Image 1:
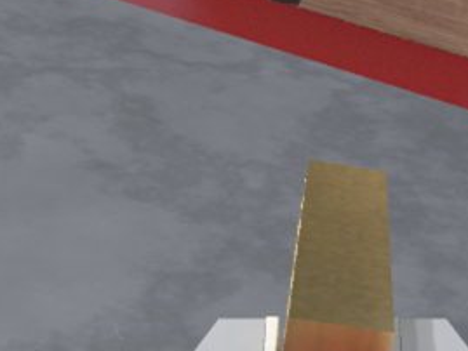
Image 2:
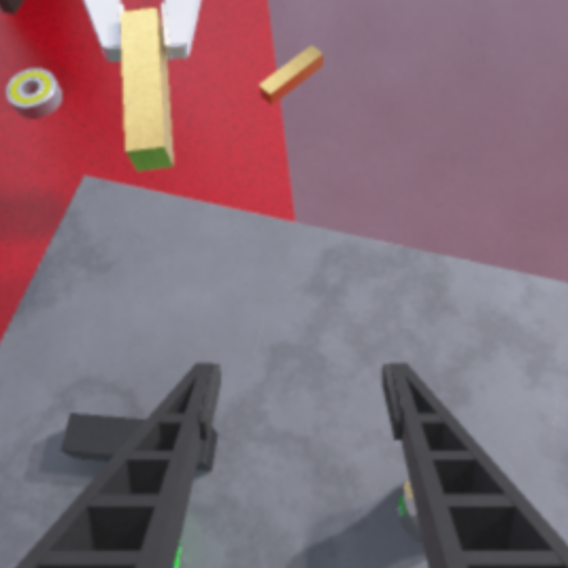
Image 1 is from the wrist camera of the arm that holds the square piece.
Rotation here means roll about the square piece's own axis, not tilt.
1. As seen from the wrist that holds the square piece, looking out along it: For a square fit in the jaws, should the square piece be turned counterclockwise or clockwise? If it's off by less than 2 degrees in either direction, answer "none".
Counterclockwise

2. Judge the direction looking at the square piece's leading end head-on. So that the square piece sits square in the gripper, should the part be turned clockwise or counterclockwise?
Clockwise
